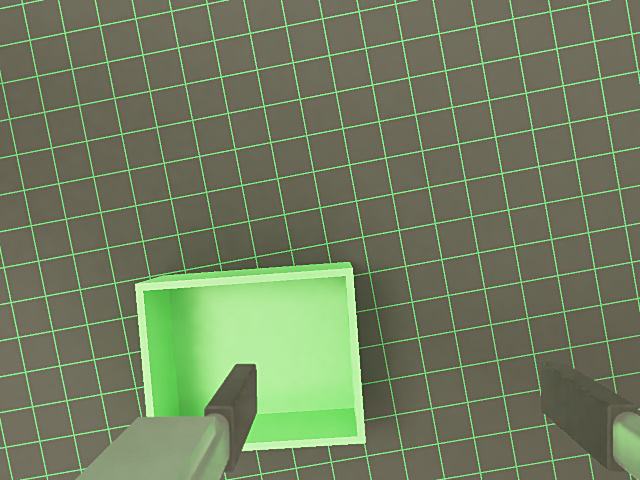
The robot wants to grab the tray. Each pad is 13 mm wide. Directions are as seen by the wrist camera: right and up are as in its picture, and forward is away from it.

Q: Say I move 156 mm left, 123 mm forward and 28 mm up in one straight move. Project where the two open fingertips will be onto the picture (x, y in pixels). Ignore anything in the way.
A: (15, 270) and (164, 269)

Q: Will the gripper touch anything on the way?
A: Yes
